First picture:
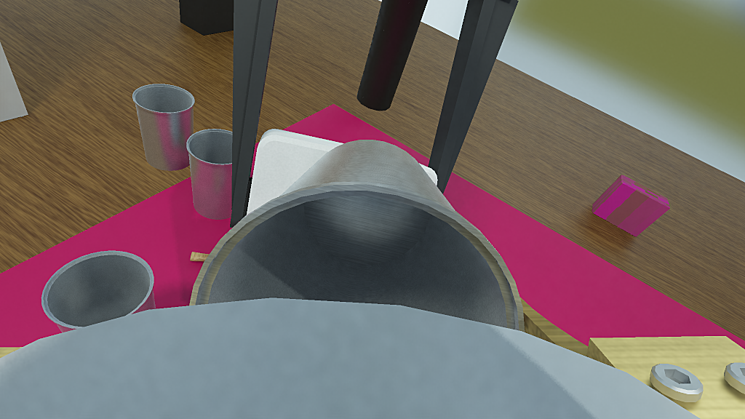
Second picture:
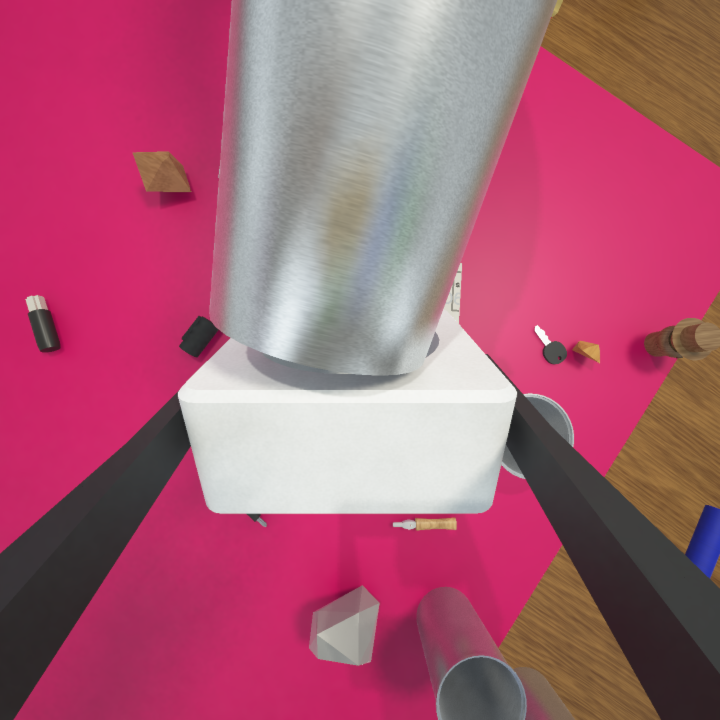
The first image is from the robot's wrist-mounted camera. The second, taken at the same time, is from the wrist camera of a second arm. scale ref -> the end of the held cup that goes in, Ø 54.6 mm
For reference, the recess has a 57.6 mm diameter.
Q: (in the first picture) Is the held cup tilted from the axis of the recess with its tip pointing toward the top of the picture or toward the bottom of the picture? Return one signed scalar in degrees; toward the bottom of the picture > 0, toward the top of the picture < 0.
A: -1

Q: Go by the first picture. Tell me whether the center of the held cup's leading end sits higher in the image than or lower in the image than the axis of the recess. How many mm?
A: 17.0 mm higher

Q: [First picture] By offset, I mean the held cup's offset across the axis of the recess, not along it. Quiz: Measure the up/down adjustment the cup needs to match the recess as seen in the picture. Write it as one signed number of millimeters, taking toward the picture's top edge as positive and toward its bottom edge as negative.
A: -17.0 mm

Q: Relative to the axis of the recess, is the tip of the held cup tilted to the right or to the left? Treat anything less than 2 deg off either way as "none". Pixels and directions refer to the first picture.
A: right

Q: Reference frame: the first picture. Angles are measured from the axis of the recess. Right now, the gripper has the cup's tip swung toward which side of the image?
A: Right

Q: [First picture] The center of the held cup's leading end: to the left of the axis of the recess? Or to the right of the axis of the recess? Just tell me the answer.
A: right
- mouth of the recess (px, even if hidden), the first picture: x=340, y=239
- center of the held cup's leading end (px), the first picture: x=367, y=206
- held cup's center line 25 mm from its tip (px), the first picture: x=365, y=227
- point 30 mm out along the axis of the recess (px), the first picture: x=354, y=269
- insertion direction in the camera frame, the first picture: [-0.25, -0.28, 0.93]
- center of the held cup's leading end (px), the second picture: x=323, y=330
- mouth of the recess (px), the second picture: x=348, y=334
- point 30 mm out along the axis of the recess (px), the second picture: x=346, y=235
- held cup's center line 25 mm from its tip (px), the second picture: x=345, y=230
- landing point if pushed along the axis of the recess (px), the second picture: x=324, y=357
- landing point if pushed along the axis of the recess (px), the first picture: x=363, y=201
